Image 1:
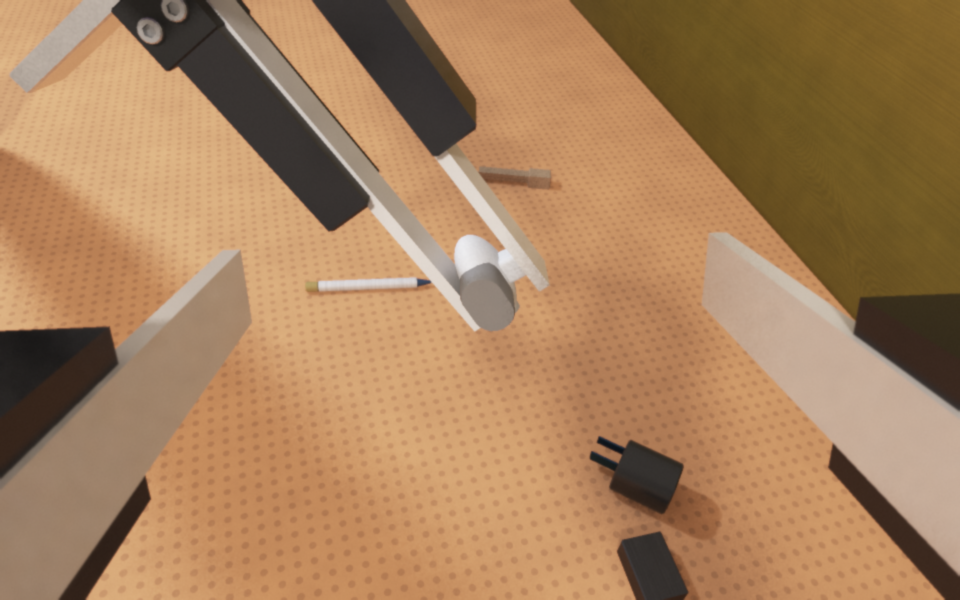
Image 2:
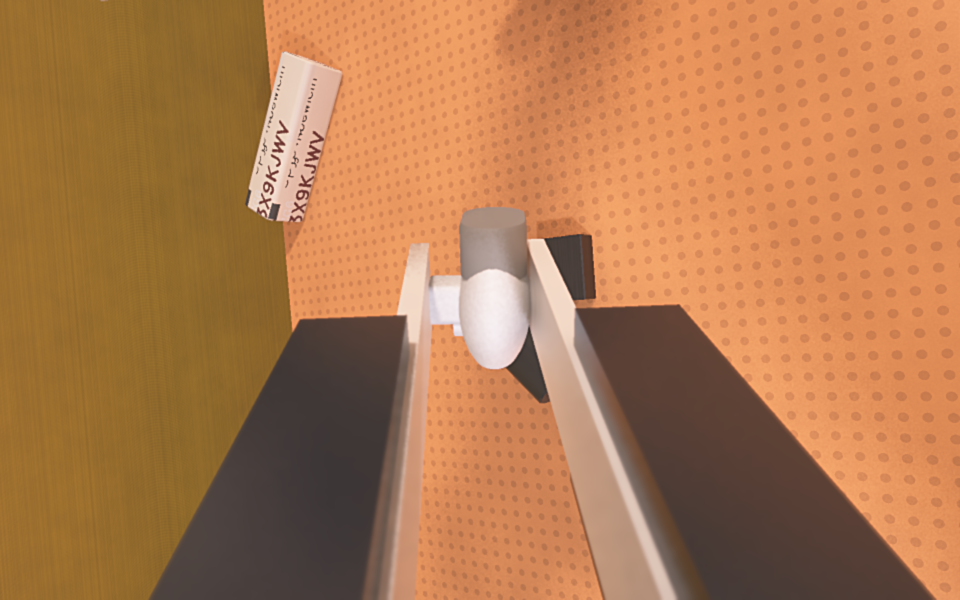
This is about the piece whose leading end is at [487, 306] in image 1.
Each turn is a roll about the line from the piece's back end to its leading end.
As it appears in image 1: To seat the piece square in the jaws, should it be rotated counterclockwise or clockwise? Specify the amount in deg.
Counterclockwise, 5°
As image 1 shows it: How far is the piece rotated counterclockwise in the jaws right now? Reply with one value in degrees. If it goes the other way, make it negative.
-5
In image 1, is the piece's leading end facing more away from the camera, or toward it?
Toward
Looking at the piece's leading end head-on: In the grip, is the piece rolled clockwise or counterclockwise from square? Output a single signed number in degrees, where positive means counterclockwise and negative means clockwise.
-5
